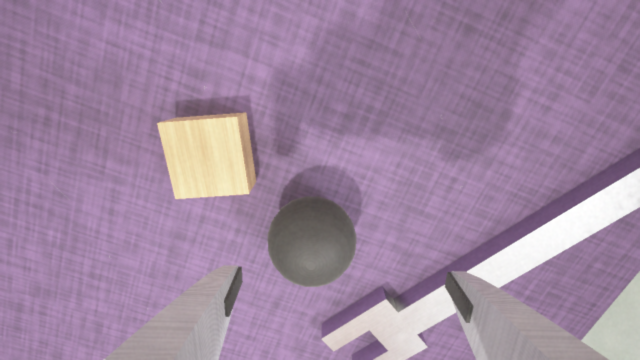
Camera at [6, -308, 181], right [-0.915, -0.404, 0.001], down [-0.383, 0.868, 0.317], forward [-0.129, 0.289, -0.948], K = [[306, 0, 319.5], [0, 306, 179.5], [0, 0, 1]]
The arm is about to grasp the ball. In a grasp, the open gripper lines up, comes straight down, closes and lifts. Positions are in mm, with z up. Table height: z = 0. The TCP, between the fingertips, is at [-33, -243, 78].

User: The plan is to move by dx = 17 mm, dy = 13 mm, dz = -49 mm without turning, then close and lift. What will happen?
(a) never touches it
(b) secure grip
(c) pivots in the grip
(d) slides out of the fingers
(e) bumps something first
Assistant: b

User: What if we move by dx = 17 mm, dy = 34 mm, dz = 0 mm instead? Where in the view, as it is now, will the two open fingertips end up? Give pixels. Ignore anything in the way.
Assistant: [178, 322] and [369, 327]

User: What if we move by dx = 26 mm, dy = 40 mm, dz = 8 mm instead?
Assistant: [143, 340] and [346, 345]
